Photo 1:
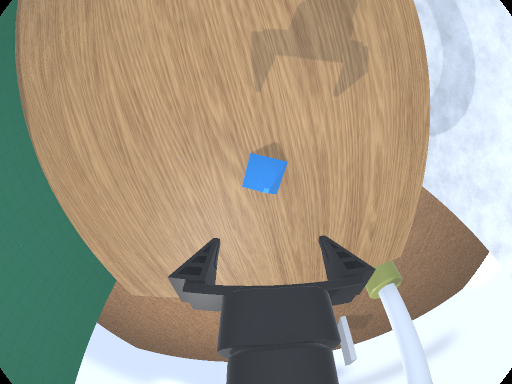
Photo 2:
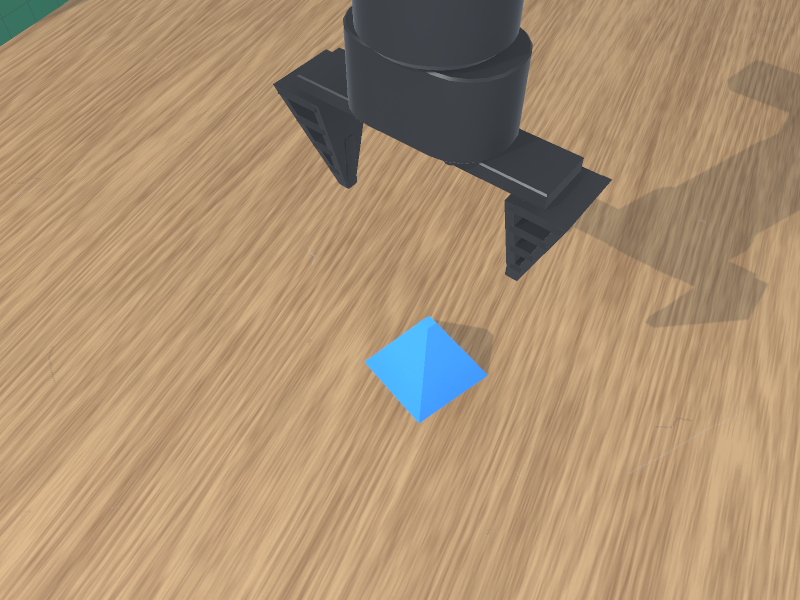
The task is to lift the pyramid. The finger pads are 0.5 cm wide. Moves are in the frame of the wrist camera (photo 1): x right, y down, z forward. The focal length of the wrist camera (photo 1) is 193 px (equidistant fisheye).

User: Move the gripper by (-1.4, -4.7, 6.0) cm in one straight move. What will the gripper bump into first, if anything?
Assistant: Nothing

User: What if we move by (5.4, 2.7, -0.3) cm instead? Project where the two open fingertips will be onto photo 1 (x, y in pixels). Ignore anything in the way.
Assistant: (294, 276) and (376, 265)

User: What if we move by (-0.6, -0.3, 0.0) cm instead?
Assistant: (212, 236) and (311, 235)

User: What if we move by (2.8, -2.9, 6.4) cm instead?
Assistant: (258, 197) and (324, 195)

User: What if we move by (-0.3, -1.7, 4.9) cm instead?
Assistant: (226, 210) and (300, 209)

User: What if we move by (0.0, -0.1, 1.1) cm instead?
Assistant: (222, 236) and (314, 234)

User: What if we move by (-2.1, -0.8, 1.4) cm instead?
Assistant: (197, 225) and (288, 224)

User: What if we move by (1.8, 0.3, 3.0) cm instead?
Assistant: (246, 236) and (326, 233)
